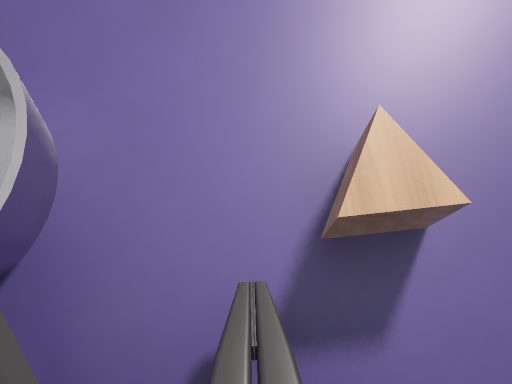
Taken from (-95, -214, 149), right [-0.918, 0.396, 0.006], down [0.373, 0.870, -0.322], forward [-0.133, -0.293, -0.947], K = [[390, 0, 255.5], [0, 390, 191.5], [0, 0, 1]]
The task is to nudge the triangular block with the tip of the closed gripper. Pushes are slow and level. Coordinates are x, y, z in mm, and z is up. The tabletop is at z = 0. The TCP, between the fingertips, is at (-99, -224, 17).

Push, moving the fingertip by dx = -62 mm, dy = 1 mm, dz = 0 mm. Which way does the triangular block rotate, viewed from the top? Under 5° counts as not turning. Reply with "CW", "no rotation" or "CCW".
CCW
